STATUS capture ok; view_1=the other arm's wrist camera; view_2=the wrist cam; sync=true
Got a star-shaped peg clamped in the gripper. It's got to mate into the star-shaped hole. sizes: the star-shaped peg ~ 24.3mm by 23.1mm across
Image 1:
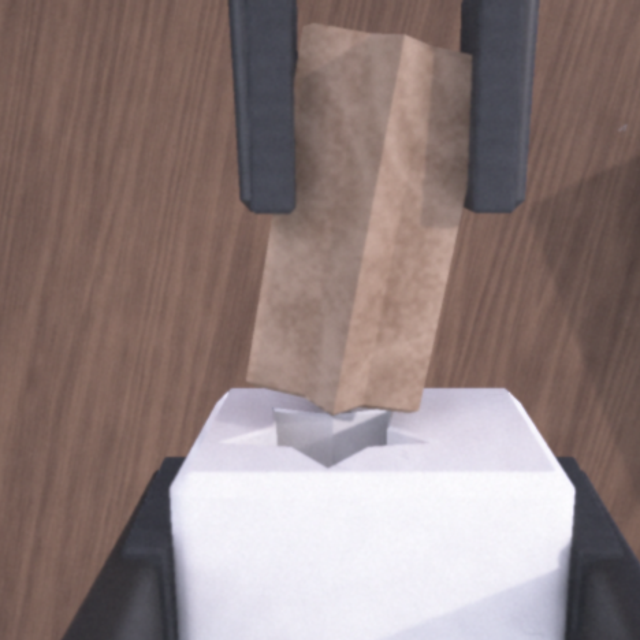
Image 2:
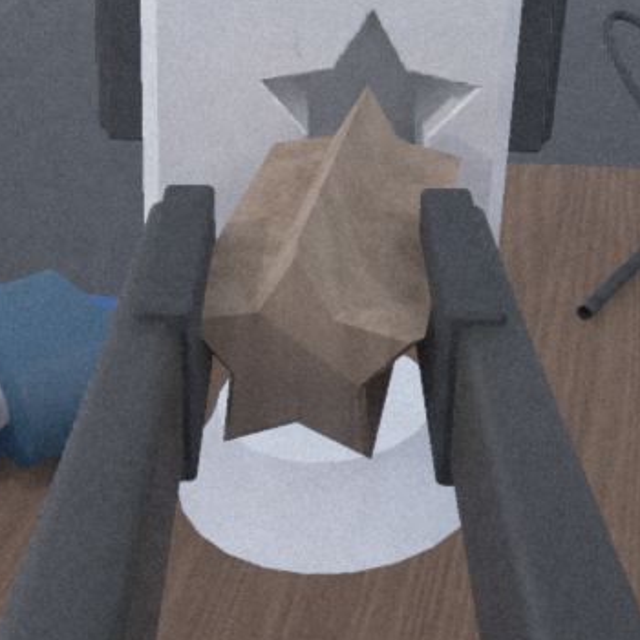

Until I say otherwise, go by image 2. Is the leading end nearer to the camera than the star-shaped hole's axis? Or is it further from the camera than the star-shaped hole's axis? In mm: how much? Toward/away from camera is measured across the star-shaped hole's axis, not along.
further, 7 mm

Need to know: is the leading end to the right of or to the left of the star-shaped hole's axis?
left

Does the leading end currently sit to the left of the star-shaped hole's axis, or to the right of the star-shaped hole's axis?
left

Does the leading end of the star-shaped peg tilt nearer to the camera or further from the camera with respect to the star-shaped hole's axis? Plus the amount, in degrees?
further, 2°

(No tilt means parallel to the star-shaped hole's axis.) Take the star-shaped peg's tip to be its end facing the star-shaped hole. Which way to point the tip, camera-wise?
Toward the camera.

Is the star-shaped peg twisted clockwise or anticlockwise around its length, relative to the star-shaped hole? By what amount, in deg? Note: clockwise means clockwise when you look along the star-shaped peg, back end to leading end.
anticlockwise, 1°

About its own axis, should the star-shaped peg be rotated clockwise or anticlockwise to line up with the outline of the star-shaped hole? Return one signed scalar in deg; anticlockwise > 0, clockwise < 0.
-1

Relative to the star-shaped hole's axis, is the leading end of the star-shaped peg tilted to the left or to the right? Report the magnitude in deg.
right, 10°

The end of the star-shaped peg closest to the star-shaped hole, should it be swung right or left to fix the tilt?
It should be swung left.
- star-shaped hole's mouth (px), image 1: (331, 431)
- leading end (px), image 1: (332, 393)
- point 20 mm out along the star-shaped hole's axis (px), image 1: (330, 285)
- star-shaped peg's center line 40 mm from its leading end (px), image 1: (386, 103)
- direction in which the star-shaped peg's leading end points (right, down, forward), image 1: [-0.19, 0.94, 0.27]
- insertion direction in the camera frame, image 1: [0.00, 0.96, 0.27]
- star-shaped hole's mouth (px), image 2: (367, 118)
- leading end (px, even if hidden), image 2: (366, 176)
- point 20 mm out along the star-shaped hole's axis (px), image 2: (375, 180)
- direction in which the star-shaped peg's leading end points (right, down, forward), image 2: [0.20, -0.34, 0.92]
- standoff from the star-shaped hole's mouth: 4 mm
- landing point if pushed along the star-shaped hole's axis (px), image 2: (365, 165)
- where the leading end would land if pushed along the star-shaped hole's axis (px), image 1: (332, 418)

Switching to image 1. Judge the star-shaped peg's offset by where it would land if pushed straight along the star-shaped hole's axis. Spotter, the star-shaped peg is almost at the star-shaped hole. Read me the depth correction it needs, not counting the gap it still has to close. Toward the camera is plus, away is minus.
+7 mm
